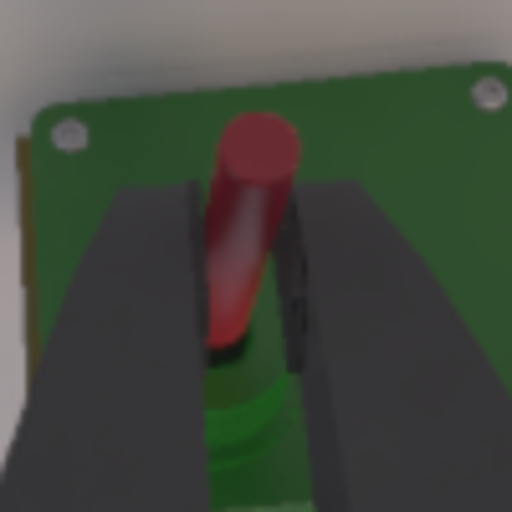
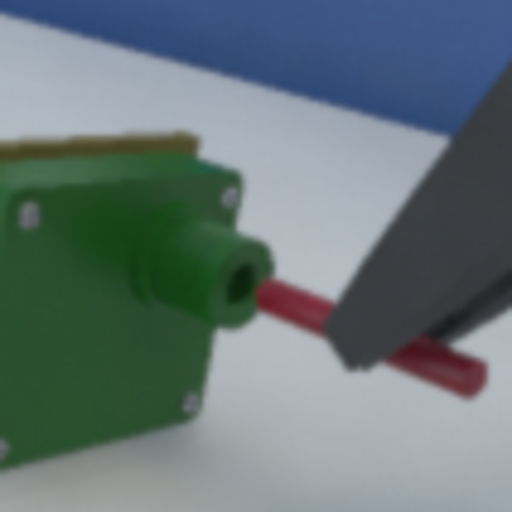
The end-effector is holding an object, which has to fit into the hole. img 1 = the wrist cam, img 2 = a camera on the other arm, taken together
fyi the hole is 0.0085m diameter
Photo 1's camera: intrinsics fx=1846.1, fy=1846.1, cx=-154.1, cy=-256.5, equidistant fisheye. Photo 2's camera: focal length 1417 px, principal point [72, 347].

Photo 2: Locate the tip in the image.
[266, 294]
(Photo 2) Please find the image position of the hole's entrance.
[243, 285]
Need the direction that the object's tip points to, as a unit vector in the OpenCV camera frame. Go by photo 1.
[0.10, 0.58, 0.81]
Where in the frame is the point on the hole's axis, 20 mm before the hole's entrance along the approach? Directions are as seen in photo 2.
[323, 318]
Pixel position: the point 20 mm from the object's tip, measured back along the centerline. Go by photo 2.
[346, 327]
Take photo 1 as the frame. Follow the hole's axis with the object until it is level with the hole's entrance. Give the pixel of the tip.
[213, 332]
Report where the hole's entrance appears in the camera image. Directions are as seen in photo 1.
[214, 331]
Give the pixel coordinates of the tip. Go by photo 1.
[215, 316]
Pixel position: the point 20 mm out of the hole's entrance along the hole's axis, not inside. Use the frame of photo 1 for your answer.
[218, 272]
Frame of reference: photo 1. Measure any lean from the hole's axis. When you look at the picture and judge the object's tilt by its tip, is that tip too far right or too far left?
The tip is too far left.
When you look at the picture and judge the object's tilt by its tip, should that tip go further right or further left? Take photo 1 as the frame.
The tip should go further right.
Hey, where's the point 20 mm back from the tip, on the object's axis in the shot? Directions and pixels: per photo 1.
[231, 256]
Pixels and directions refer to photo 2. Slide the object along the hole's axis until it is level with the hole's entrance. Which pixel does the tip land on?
[243, 285]
